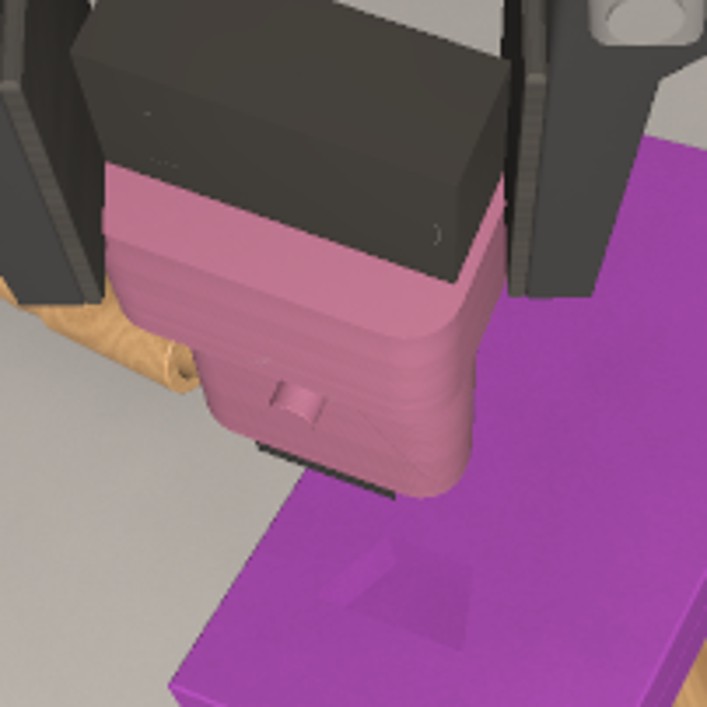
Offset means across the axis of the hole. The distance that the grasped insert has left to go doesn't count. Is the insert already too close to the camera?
No
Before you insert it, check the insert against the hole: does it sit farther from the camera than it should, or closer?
Farther
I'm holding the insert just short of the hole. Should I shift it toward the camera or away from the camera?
I should shift it toward the camera.
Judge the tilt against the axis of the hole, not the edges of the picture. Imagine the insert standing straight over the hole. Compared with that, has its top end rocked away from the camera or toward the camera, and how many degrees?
Toward the camera, 15 degrees.
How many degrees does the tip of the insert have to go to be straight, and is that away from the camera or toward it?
15°, toward the camera
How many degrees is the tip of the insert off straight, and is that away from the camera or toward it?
15°, away from the camera
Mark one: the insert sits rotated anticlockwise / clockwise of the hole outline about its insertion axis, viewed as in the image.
anticlockwise
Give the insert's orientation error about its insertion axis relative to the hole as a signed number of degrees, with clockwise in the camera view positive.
-5°
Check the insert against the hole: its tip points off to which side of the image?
Left
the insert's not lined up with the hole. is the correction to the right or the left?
to the right
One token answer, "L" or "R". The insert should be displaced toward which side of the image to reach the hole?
R
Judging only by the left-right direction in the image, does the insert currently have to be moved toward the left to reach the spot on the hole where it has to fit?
No
